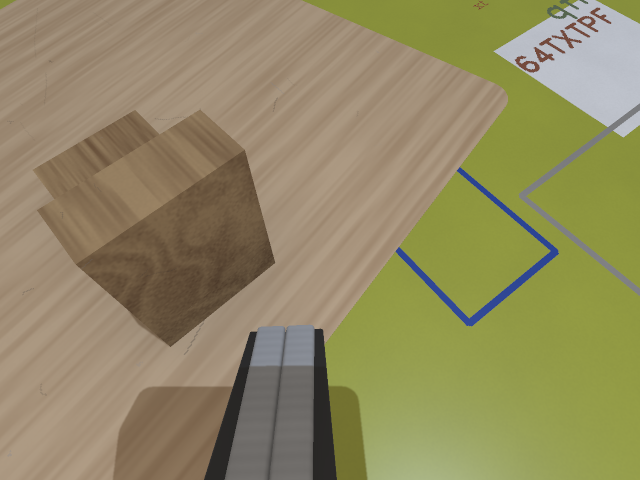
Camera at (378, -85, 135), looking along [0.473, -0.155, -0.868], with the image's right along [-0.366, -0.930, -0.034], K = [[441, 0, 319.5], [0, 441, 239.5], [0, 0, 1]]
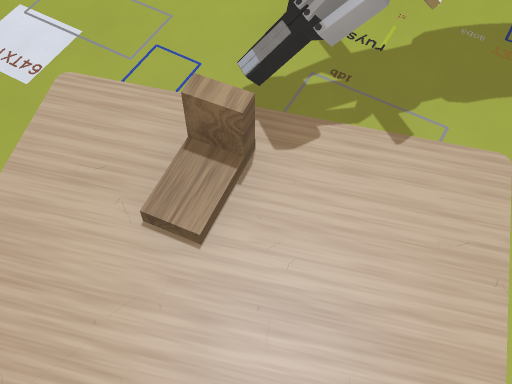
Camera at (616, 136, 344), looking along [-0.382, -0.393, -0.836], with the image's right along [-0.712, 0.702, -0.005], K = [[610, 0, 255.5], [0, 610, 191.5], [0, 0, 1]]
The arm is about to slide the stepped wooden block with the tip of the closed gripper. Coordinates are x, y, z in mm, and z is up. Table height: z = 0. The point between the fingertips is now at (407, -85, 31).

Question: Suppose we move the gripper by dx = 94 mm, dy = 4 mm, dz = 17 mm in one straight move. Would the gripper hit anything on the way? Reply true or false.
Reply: true

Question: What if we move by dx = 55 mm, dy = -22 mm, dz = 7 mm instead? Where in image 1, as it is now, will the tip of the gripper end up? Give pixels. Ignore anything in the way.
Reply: (294, 147)
